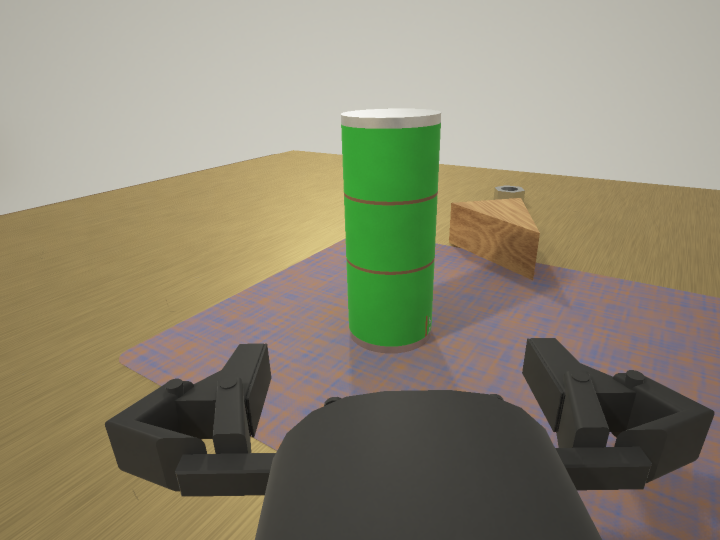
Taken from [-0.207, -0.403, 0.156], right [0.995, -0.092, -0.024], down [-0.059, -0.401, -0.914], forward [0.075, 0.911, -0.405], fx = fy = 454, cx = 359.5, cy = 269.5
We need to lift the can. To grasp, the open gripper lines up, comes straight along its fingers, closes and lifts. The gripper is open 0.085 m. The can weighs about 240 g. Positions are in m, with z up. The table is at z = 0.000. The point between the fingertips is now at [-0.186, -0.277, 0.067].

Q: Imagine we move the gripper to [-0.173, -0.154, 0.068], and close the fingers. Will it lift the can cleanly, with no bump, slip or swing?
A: Yes.

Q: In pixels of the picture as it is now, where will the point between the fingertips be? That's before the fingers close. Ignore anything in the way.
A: [383, 231]
